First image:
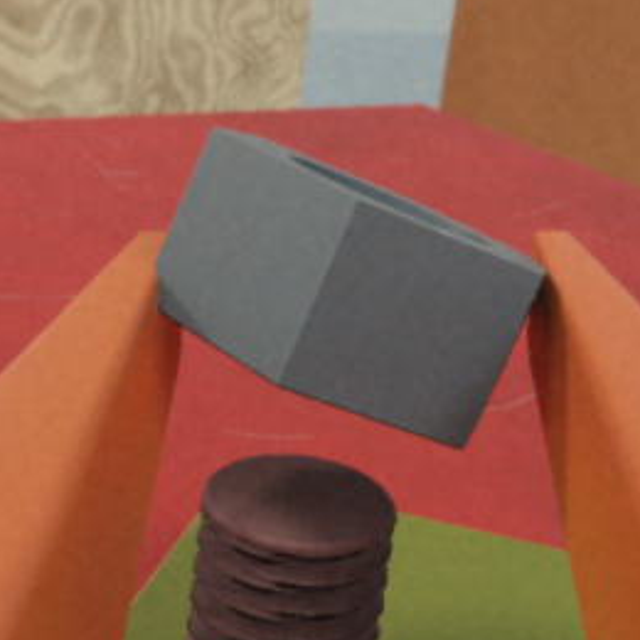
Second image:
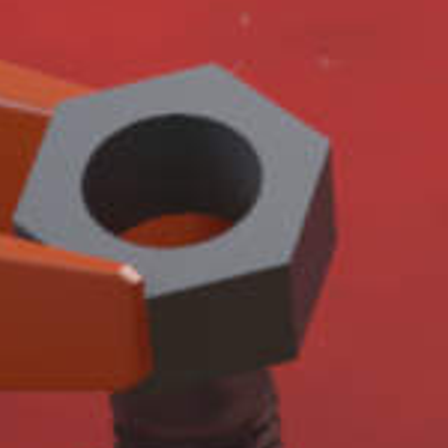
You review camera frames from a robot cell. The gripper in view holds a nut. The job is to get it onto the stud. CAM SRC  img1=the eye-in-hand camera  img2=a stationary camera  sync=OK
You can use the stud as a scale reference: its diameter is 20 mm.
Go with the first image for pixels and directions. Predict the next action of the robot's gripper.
Tilt the nut's back end 16° left and 12° toward the camera, pivoting on its bottom. Then push it straight on.
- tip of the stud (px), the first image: (300, 495)
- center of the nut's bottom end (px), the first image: (317, 364)
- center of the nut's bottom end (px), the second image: (182, 280)
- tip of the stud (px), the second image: (193, 386)
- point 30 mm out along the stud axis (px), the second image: (171, 157)
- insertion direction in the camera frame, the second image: [0.11, 0.85, 0.52]
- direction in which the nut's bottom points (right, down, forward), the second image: [0.12, 0.62, 0.78]
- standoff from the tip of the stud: 14.0 mm
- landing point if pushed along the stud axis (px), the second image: (192, 386)
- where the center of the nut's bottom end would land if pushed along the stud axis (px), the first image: (300, 495)

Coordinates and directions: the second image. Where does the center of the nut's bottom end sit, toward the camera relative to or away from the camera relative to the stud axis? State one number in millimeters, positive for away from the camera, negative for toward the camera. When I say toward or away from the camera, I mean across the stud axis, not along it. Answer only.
+0.1
